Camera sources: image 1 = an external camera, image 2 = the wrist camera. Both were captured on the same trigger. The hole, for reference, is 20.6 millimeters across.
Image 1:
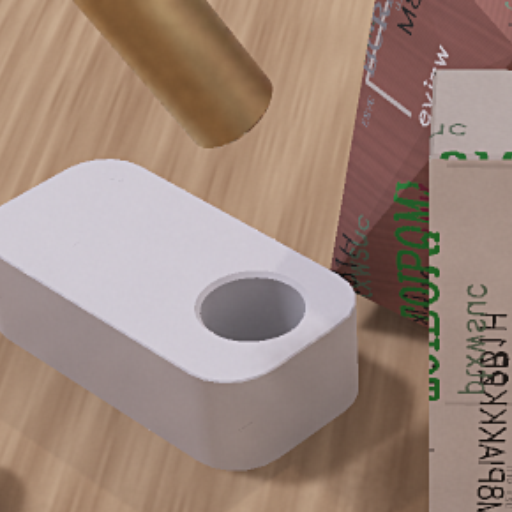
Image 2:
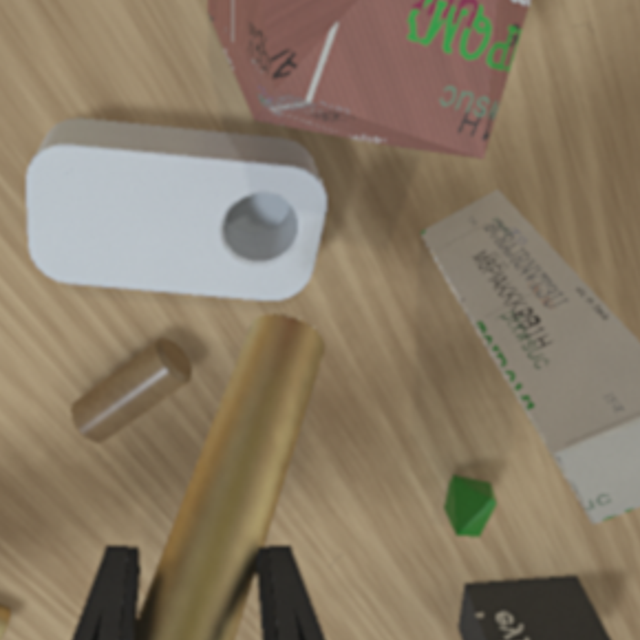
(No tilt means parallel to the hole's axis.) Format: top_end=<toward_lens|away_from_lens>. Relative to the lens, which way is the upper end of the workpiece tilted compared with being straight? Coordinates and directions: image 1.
top_end=toward_lens

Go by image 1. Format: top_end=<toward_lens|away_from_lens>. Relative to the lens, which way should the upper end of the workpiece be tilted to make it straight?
top_end=away_from_lens

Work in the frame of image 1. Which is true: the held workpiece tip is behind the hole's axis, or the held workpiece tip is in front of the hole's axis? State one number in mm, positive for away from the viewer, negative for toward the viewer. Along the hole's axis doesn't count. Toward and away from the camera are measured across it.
-4.6

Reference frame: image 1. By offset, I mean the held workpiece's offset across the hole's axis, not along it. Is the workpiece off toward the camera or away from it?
toward

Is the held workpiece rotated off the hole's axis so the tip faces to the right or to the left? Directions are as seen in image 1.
Right

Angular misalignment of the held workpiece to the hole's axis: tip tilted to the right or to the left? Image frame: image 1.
Right
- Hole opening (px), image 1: (252, 305)
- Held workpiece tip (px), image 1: (234, 113)
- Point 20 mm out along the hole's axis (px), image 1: (245, 220)
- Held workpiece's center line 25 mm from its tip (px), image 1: (149, 11)
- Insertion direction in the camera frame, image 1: [0.01, 0.72, 0.70]
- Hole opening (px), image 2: (260, 230)
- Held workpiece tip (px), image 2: (287, 336)
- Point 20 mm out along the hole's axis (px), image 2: (267, 265)
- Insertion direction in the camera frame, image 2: [0.00, -0.56, 0.83]
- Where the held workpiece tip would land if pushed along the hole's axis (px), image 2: (269, 242)
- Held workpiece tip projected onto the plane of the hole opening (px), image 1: (250, 320)

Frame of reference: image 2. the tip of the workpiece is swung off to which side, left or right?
right

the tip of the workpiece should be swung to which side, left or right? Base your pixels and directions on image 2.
left
